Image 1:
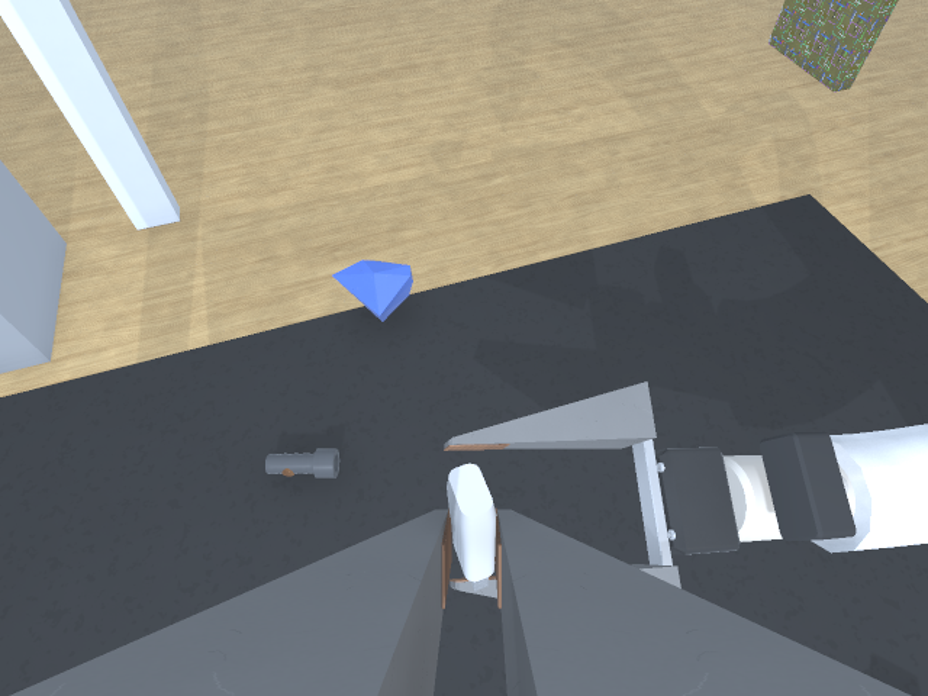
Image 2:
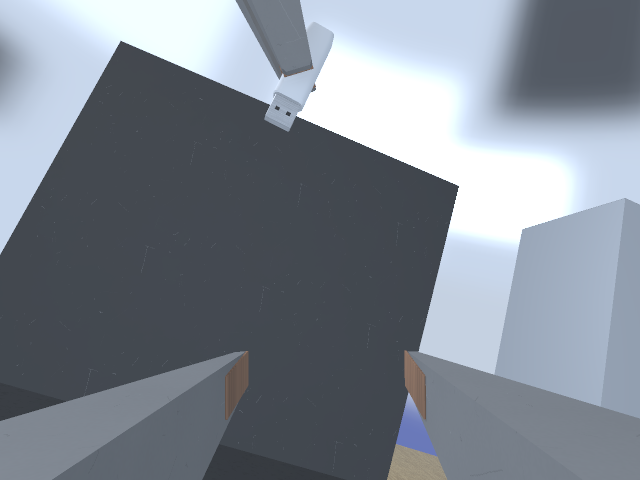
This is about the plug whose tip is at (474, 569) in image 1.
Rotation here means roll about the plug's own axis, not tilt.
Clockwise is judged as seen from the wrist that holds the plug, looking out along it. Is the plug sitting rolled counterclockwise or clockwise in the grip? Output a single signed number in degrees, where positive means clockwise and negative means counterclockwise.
-21
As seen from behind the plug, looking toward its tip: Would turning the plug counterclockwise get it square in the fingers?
no
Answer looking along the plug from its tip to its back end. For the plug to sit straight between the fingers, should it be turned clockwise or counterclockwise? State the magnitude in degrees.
21 degrees counterclockwise
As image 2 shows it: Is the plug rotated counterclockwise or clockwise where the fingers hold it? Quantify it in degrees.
21 degrees clockwise
